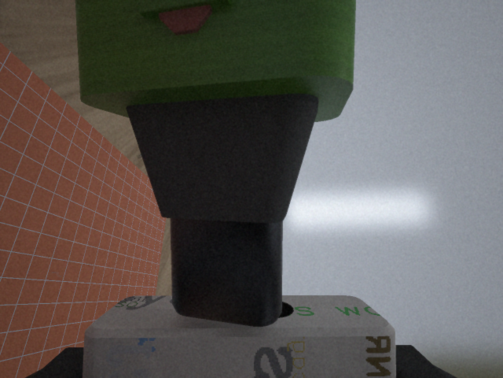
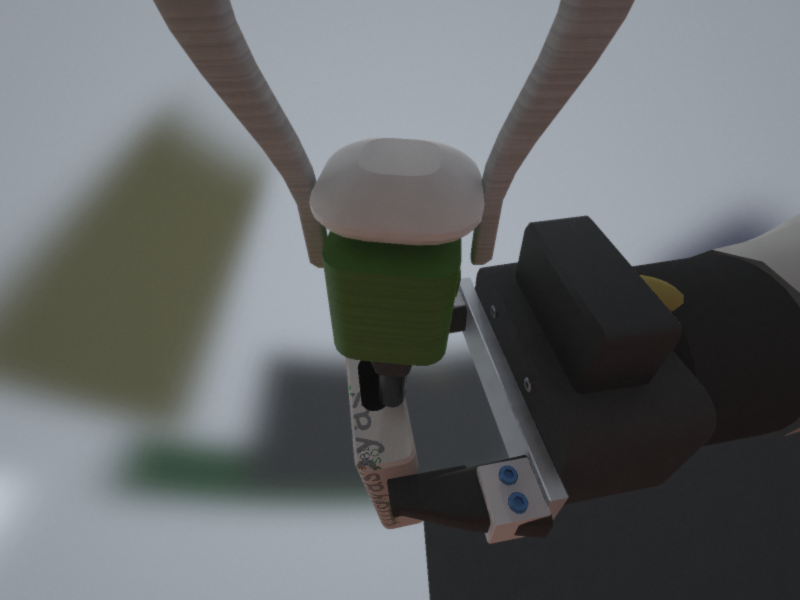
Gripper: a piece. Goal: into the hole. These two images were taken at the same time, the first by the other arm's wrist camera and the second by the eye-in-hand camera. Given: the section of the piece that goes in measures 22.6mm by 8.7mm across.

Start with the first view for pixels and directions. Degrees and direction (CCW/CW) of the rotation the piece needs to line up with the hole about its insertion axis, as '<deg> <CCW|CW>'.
15 CCW
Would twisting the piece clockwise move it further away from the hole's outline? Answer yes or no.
Yes
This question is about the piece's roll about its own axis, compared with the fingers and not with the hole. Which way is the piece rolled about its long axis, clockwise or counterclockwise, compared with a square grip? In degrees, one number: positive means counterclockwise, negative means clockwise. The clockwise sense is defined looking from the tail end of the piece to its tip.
-6
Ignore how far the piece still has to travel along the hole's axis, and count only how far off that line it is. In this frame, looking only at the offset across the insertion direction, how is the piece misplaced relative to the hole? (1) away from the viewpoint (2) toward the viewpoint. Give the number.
2
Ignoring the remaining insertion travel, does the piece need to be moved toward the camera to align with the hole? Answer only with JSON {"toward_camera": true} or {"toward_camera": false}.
{"toward_camera": false}
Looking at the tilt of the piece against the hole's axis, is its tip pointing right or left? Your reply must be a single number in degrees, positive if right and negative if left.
1
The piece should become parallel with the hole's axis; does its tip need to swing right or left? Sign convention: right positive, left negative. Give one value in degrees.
-1
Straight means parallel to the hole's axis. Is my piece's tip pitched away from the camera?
Yes.
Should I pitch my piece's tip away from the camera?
No.
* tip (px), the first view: (225, 309)
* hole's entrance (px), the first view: (242, 308)
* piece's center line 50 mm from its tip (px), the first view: (223, 50)
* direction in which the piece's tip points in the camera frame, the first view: [0.00, 1.00, 0.08]
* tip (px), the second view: (394, 380)
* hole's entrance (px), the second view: (373, 381)
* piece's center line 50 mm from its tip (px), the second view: (397, 271)
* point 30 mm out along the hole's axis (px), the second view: (358, 327)
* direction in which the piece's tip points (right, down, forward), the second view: [-0.02, 0.71, 0.70]
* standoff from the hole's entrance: 3.0 mm
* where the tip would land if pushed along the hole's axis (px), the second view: (395, 385)
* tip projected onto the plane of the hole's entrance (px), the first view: (225, 324)
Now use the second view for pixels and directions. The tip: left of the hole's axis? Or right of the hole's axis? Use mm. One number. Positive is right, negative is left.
7.4
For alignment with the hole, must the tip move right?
no
